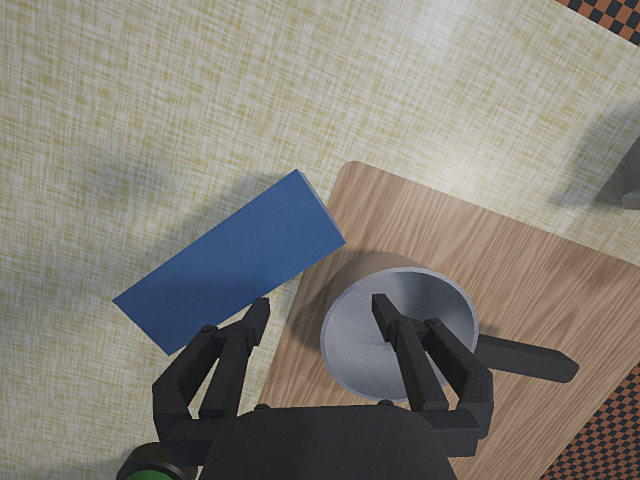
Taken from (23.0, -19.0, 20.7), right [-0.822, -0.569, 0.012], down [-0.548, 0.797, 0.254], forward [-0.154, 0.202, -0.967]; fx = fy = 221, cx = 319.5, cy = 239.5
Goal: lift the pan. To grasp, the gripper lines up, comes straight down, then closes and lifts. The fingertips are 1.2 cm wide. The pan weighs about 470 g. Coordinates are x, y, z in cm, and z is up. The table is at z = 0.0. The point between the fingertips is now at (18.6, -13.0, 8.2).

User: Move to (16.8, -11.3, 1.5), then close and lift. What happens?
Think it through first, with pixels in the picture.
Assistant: Open fingertips: (291, 289) and (358, 287)
Their height above the table: 1.5 cm
Way in: clear.
The fingers overlap it by 4.5 cm from their tips.
Width at the pads: 1.3 cm
Once gripped, the pads press on it about 25° from head-on.
Weight: about 470 g
Center of mass: (391, 315), 6.4 cm horizontally from the middle of where it's gripped
That's more twist than the pads can resist.
Answer: It swings in the fingers, since they grip too far from its center of mass.

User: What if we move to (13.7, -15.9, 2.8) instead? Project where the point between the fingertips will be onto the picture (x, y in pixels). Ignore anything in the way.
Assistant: (384, 274)

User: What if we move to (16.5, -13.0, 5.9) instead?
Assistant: (342, 301)

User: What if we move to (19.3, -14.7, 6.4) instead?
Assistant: (325, 266)

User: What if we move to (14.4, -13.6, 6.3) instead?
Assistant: (370, 312)

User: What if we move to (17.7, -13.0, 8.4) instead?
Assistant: (332, 311)

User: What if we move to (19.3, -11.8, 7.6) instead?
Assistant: (300, 306)

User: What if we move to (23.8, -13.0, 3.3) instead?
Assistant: (267, 239)

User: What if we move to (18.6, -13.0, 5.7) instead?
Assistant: (320, 285)
